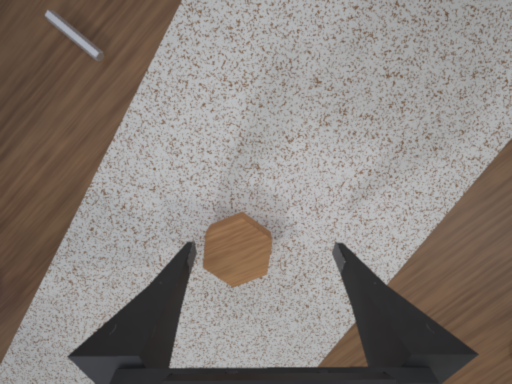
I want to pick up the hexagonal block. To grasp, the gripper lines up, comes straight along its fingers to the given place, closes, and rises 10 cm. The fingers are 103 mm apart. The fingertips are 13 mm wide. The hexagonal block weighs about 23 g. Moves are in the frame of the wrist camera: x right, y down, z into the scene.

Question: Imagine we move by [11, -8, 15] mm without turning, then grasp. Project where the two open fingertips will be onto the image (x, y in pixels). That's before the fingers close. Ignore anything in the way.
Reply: [215, 231] and [340, 232]

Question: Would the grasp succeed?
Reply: No.
